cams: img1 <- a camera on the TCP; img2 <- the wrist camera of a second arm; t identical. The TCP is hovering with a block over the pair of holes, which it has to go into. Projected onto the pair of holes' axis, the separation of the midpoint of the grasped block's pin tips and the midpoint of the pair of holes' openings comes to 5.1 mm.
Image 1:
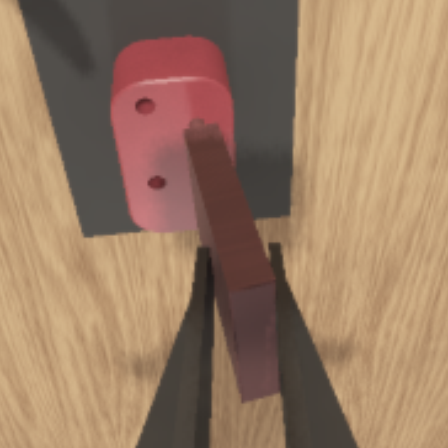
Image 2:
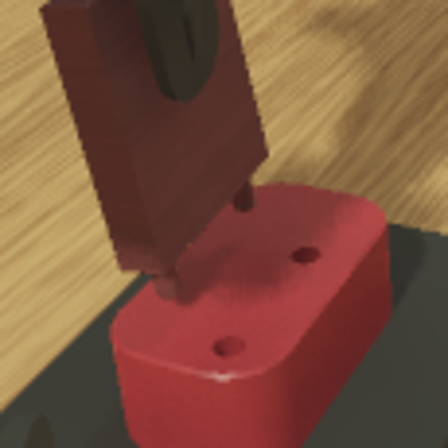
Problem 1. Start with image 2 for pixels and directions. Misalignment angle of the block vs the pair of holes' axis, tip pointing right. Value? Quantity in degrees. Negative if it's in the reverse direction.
+7
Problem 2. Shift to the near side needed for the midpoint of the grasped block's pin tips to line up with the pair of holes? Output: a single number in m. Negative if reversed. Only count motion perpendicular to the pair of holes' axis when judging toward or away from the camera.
+0.011
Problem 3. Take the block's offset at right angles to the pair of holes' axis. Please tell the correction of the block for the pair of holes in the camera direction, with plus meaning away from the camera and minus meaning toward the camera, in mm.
-11 mm
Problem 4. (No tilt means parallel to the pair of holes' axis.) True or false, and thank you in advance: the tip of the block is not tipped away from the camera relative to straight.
True
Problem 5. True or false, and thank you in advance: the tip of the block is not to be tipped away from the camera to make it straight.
False
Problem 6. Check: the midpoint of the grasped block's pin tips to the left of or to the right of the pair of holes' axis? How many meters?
left, 0.010 m
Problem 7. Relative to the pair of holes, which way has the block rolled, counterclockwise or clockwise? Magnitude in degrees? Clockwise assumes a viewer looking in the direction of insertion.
counterclockwise, 2°
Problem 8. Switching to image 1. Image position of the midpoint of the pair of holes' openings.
[151, 146]
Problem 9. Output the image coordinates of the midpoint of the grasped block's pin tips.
[201, 163]
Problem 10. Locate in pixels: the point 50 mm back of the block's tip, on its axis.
[246, 310]
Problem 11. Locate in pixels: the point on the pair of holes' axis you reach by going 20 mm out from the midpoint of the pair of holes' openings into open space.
[151, 196]
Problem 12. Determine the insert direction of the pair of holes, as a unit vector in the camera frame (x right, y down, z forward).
[-0.09, -0.58, 0.81]
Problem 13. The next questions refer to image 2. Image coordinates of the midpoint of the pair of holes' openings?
[269, 298]
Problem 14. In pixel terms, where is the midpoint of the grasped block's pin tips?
[209, 249]
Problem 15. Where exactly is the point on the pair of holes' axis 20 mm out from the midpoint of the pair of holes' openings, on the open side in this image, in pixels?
[258, 205]
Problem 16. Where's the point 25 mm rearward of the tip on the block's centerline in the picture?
[177, 132]
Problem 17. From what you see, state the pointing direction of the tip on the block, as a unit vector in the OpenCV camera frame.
[0.22, 0.90, 0.38]
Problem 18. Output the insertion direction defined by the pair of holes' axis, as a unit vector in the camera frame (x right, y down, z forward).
[0.09, 0.90, 0.42]
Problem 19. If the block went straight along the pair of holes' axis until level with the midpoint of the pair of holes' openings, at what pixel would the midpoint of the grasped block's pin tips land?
[212, 271]
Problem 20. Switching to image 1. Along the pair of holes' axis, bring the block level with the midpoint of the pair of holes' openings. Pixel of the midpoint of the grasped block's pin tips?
[200, 151]
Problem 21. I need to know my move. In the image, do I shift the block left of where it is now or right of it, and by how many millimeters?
Left of it, 14 mm
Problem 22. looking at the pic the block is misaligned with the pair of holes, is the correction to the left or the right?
to the left
